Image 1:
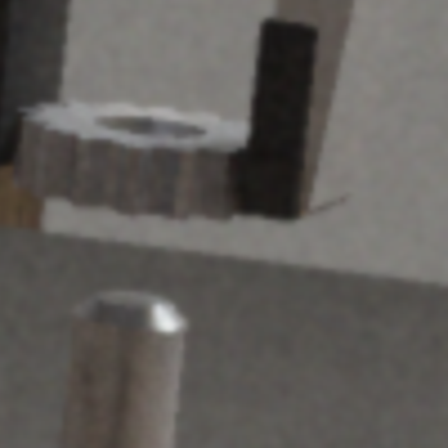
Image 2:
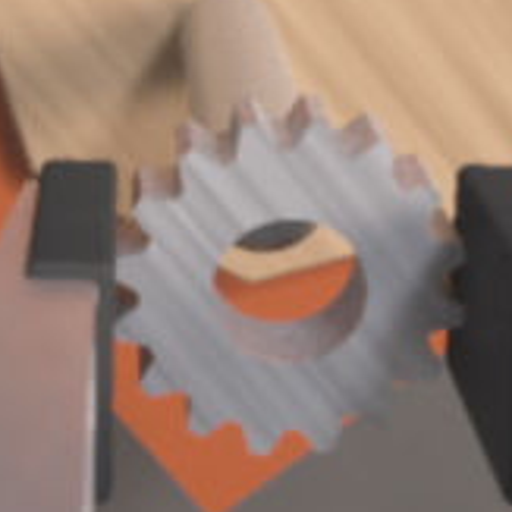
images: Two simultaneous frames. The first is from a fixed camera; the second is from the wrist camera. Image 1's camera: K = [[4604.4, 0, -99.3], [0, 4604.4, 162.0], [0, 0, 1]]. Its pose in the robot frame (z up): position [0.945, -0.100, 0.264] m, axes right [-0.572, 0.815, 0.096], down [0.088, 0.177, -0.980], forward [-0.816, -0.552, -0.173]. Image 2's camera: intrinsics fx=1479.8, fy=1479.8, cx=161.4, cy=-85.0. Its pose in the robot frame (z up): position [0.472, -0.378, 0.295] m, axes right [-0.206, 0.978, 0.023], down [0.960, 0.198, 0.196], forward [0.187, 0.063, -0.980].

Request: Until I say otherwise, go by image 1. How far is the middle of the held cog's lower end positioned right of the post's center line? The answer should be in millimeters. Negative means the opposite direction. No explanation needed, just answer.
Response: 0
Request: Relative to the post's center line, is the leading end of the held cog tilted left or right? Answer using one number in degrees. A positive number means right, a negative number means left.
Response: 0
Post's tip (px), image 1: (131,299)
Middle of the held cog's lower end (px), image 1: (143,193)
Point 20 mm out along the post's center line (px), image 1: (150,119)
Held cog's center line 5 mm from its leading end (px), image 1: (147,148)
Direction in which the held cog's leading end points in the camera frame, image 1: [-0.10, 0.98, 0.17]
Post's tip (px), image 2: (267,200)
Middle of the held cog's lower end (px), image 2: (279,253)
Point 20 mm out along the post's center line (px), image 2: (290,297)
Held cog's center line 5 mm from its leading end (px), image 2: (286,279)
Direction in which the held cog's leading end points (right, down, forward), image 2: [-0.02, -0.20, 0.98]
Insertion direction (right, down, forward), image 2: [-0.02, -0.20, 0.98]
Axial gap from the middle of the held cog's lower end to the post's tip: 12 mm
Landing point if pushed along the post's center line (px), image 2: (267,200)
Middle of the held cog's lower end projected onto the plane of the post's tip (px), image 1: (131,299)
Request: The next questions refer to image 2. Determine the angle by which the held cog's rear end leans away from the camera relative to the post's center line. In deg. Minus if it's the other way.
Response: 0
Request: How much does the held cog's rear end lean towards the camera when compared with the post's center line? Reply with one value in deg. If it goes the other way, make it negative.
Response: 0
